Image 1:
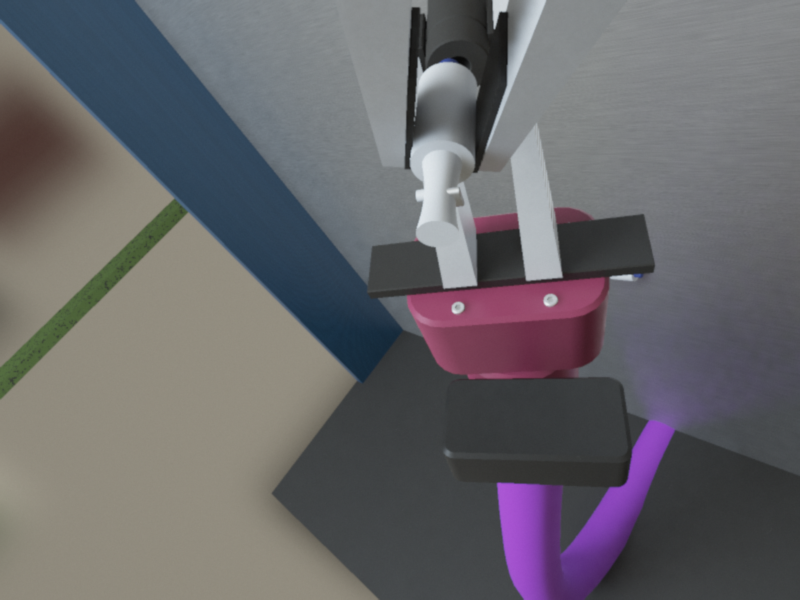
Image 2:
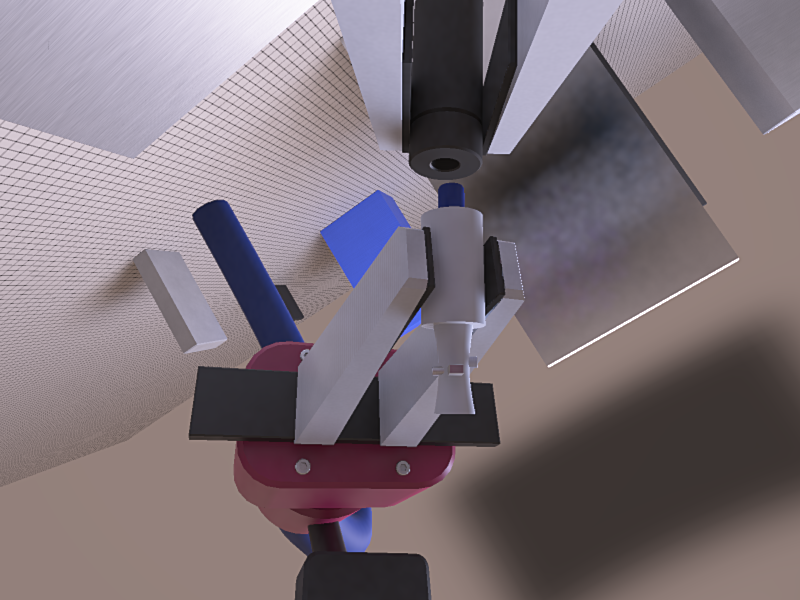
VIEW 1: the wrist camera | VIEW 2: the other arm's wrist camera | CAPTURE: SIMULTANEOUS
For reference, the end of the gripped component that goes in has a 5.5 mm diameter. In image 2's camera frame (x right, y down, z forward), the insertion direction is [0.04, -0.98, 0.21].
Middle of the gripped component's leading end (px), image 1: (448, 68)
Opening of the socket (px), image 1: (457, 67)
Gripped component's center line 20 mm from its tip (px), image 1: (444, 131)
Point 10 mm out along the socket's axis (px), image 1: (458, 98)
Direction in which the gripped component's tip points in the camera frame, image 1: [0.09, -0.87, 0.49]
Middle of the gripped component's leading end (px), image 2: (450, 187)
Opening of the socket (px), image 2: (445, 165)
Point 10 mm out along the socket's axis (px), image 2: (444, 210)
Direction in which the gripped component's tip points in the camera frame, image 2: [0.00, -0.98, 0.18]
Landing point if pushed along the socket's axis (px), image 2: (451, 172)
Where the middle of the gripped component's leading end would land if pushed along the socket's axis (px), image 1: (448, 58)

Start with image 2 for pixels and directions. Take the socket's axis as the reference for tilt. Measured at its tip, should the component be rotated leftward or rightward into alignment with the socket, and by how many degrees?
Rightward, 2°

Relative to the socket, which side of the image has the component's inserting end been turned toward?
Left

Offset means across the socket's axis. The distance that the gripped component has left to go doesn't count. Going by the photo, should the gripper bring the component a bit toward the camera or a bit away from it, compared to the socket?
A bit toward the camera, 3 mm.

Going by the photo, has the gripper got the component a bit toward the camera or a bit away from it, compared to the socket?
A bit away from the camera, 3 mm.

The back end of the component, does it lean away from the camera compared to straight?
Yes

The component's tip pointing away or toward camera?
toward

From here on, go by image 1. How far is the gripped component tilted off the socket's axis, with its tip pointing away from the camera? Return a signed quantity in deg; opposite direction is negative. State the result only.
1

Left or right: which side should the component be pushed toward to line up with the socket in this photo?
right

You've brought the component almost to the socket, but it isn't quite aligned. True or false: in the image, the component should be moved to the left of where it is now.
False
